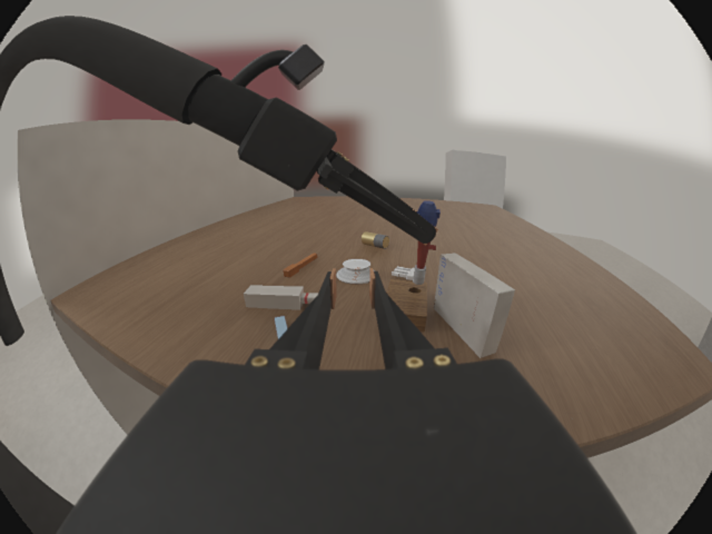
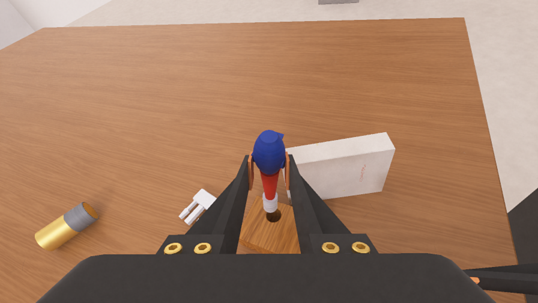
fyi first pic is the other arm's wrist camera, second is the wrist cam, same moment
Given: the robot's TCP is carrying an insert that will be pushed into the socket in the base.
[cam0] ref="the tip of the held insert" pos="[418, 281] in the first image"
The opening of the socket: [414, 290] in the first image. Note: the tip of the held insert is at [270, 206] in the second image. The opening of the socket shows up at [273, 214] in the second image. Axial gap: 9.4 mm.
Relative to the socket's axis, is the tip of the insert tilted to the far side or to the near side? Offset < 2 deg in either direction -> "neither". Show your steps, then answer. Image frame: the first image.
If it were straight, the insert would be seen about 65° from end-on
It's seen about 57° from end-on
Its top leans 65 - 57 = 8° to the near side, so its tip points to the far side
So: Far side
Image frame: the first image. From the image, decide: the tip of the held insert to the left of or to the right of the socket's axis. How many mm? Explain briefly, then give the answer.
Tip at [418, 281], socket at [414, 290]
Gap along the axis ≈ 9.4 mm
Pushed straight in, it lands at [417, 289]
Its miss has a component of 2.5 px right
Scale that way ≈ 0.86 px/mm
Offset = 2.5 / 0.86 = 2.9 mm
So: Right, 2.9 mm
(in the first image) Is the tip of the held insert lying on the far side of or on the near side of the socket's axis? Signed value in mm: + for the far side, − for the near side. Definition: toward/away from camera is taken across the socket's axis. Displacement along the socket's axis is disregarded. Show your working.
The first image: tip at [418, 281], socket at [414, 290]
The second image: tip at [270, 206], socket at [273, 214]
Let g be the gap along the axis, d the offset away from the first image's camera, and s the offset to the right in the first image
s ≈ 3.0 mm
In the first image it looks 9.8 mm out along the axis: 0.9 g + 0.45 d = 9.8
In the second image it looks -0.3 mm across the axis (right is positive): -0.76 d + 0.66 s = -0.3
Solving: g = 9.4 mm, d = 3.0 mm
So: 3.0
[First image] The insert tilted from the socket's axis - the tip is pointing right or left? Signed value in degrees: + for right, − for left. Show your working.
Tip at [418, 281]
50 mm back along its center line: [424, 242]
If it were straight, that would be at [421, 239]
The difference has a component of 2.3 px right
At about 0.93 px/mm, that's 2.3 / 0.93 = 2.5 mm
Its top leans asin(2.5 / 50) = 3° that way, so its tip points left
So: -3
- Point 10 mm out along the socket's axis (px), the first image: [415, 282]
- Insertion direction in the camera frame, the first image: [0.02, 0.93, 0.37]
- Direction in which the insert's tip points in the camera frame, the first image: [0.01, 0.86, 0.51]
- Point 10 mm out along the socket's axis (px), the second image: [271, 209]
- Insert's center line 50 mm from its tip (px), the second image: [269, 175]
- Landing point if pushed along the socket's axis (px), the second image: [271, 211]
